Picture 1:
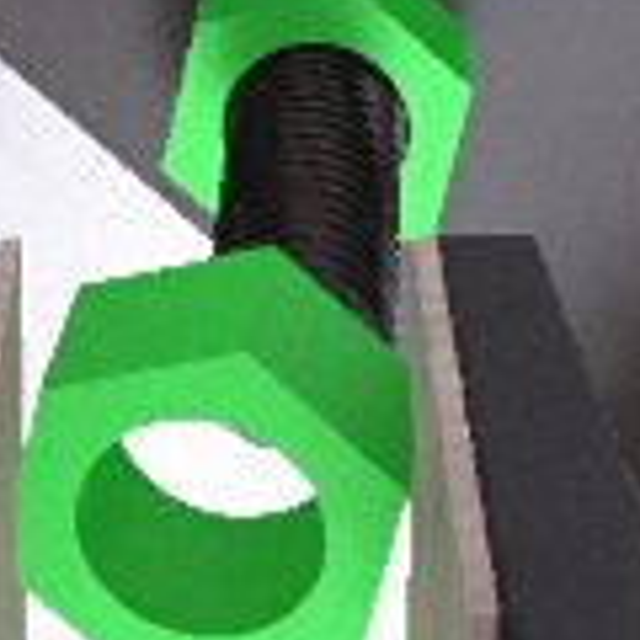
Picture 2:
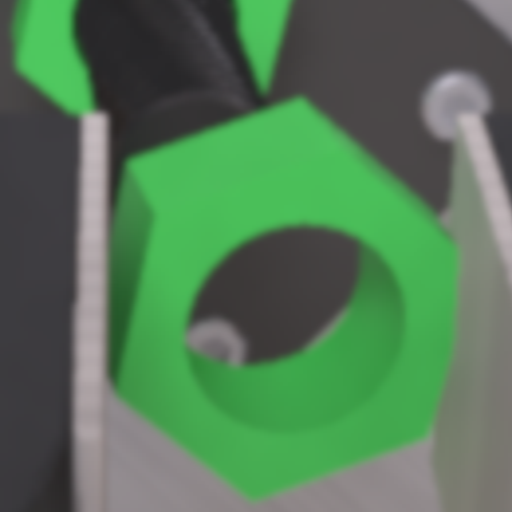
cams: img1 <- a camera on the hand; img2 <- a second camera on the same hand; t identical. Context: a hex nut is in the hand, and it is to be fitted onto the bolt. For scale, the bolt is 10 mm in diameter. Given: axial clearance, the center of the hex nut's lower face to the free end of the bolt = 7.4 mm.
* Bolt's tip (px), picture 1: (294, 368)
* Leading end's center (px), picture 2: (258, 268)
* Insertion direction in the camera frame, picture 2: [-0.07, -0.44, 0.90]
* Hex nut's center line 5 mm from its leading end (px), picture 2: (280, 303)
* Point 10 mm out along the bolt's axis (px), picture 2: (216, 256)
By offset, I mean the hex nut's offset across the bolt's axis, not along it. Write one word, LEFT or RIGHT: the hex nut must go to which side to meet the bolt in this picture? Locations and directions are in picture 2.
LEFT
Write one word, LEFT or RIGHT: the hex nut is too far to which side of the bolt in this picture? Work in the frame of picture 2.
RIGHT
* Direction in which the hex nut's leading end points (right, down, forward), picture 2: [-0.16, -0.37, 0.92]
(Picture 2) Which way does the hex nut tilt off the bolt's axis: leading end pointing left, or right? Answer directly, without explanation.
Left
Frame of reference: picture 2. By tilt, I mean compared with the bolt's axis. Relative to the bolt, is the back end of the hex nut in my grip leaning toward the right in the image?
Yes
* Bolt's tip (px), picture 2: (196, 179)
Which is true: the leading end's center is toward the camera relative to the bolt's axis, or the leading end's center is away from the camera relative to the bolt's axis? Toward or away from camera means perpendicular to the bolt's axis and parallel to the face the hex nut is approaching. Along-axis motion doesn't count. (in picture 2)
Away
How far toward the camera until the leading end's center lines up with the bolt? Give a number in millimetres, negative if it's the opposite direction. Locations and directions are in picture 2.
3
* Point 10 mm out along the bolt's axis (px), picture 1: (283, 486)
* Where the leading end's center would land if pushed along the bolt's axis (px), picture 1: (242, 330)
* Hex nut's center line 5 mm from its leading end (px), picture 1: (213, 480)
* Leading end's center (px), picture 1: (231, 412)
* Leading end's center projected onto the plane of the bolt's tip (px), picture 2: (241, 212)
